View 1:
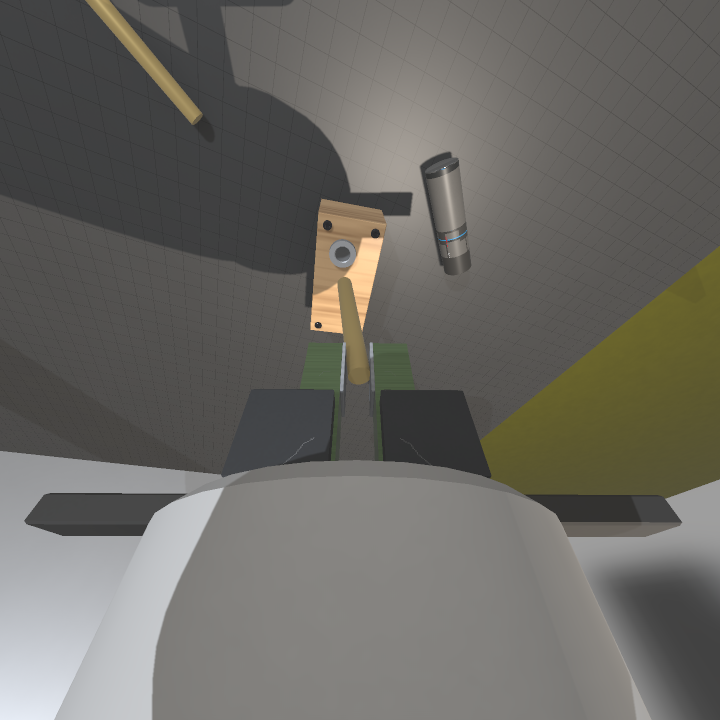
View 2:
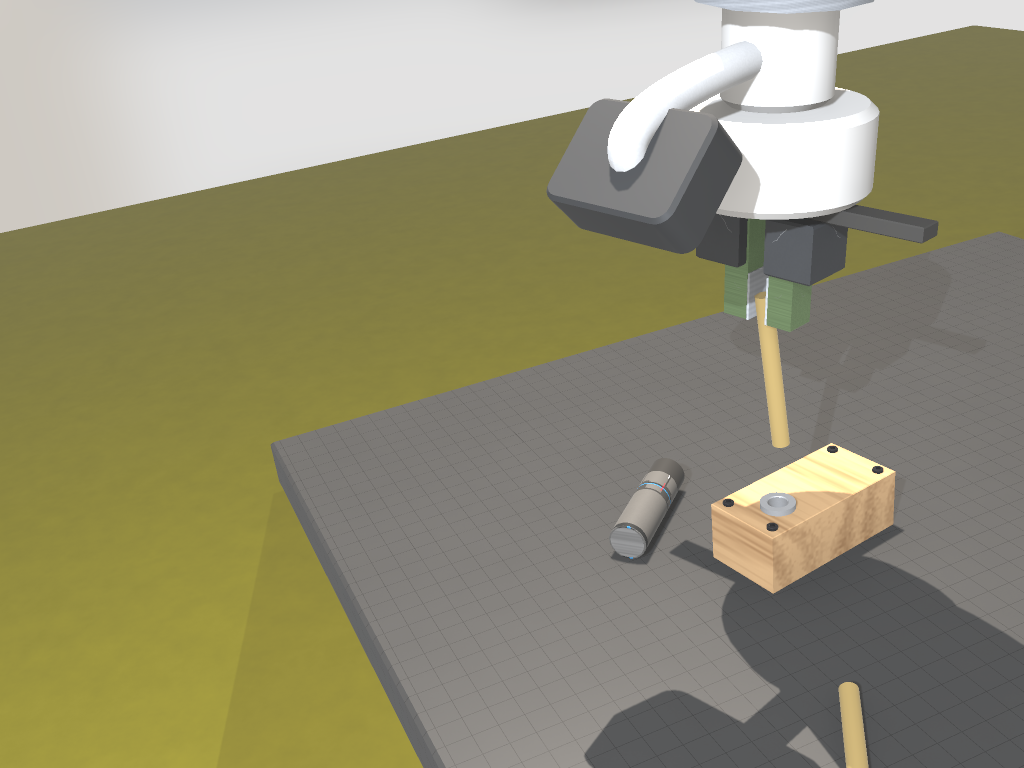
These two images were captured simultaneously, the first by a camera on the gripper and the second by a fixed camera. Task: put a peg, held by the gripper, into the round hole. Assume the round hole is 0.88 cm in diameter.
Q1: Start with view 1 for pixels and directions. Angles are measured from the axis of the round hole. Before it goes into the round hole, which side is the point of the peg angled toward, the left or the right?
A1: It's angled toward the left.
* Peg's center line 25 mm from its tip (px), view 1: (348, 307)
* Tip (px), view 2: (781, 443)
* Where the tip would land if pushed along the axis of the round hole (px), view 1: (344, 261)
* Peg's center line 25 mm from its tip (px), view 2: (775, 393)

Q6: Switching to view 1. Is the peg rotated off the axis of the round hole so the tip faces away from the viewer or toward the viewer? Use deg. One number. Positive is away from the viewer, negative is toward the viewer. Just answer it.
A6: +4

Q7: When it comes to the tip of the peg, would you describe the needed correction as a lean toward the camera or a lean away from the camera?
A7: Toward
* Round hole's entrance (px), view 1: (342, 254)
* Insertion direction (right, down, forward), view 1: [-0.04, -0.68, 0.73]
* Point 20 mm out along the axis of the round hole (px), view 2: (777, 463)
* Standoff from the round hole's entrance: 27.6 mm
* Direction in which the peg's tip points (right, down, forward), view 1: [-0.11, -0.63, 0.76]
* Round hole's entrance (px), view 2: (777, 501)

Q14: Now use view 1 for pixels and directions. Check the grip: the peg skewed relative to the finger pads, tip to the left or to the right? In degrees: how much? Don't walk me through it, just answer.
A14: 6° left
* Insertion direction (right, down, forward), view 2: [0.11, 0.89, 0.43]
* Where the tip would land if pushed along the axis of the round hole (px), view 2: (781, 496)

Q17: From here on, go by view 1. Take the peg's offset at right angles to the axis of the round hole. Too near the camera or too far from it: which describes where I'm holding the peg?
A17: Too far from it.

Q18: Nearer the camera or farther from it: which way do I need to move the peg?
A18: Nearer the camera.
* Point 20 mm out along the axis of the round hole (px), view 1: (342, 269)
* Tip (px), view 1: (344, 283)

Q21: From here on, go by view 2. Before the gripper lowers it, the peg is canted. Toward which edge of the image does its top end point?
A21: Left

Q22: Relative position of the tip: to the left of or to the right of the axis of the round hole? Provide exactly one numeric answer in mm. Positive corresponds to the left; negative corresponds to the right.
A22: -1.7

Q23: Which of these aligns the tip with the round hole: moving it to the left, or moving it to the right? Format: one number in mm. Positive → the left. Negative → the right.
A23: +1.7
